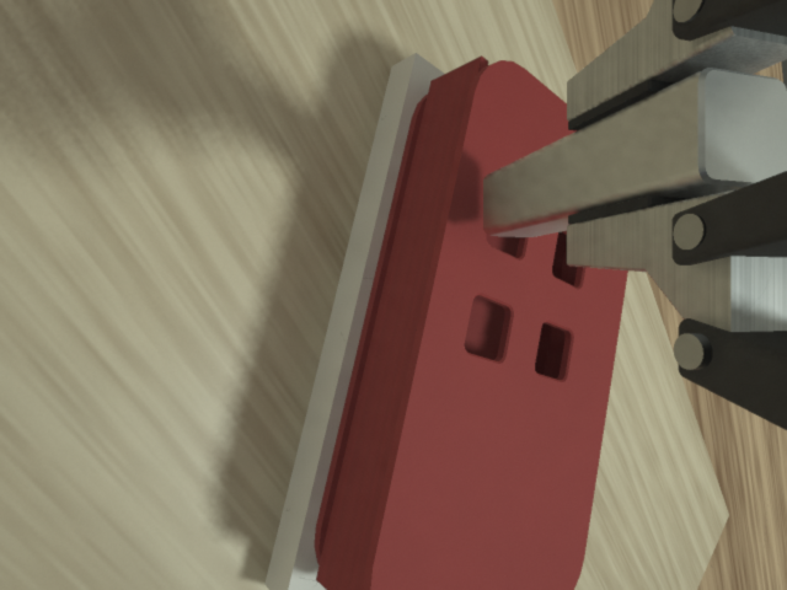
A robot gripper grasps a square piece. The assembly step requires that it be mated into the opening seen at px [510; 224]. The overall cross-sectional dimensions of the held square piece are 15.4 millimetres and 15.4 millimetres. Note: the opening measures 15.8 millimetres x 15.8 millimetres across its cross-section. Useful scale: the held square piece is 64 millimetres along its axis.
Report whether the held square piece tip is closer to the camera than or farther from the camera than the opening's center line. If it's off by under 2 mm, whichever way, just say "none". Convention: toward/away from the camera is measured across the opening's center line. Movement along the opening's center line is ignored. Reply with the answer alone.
closer
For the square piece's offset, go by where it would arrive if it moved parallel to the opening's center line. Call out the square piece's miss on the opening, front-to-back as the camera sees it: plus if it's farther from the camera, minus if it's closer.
-10.9 mm
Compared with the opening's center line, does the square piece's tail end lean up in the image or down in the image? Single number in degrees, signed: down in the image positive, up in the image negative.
-4
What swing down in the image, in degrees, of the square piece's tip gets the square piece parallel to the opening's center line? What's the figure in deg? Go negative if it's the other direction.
-4
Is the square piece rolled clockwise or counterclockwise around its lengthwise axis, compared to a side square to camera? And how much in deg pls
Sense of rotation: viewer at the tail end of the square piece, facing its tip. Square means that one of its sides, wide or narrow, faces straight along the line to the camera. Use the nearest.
19° clockwise
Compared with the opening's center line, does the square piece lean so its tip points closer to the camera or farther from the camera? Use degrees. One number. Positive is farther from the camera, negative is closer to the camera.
20
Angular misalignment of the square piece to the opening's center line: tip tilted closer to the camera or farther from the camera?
farther
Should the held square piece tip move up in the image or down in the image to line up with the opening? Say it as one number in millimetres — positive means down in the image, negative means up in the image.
4.9
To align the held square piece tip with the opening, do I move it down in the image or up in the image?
down
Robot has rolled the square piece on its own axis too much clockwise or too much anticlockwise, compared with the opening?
anticlockwise
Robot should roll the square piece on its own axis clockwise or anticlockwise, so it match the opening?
clockwise
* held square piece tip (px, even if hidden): (510, 206)
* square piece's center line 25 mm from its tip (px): (570, 186)
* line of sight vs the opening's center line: 50°
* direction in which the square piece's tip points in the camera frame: [-0.28, 0.00, 0.96]
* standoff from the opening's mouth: 9.7 mm
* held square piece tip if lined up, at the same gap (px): (539, 221)
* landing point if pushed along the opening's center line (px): (481, 211)
